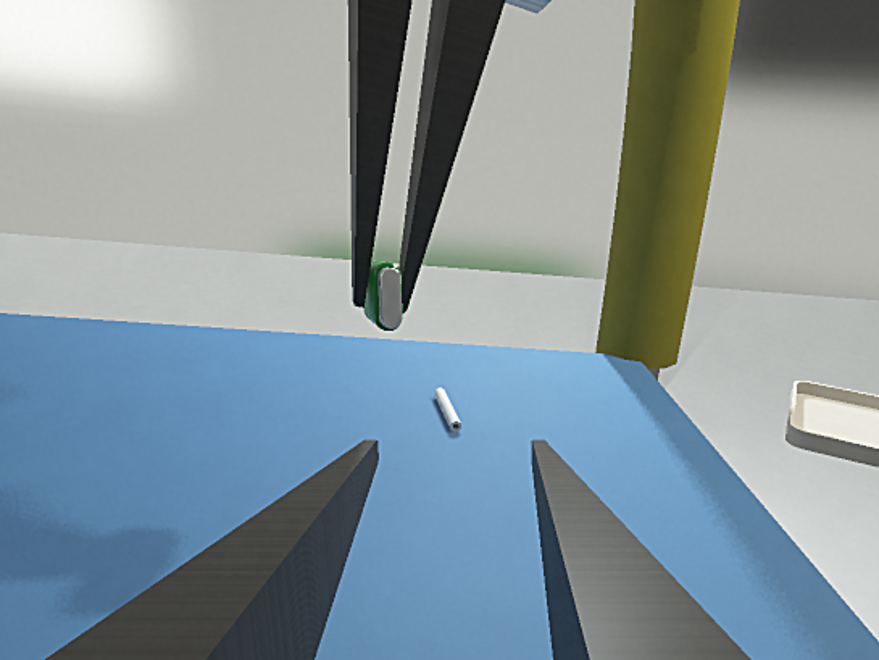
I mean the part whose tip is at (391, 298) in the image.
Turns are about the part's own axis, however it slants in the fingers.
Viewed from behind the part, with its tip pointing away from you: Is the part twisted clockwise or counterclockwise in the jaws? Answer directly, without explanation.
Clockwise
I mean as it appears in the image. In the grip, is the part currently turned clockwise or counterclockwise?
Counterclockwise
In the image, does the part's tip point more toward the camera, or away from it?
Toward
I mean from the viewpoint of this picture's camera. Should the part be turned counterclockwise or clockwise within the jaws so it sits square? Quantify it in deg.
Clockwise, 10 deg
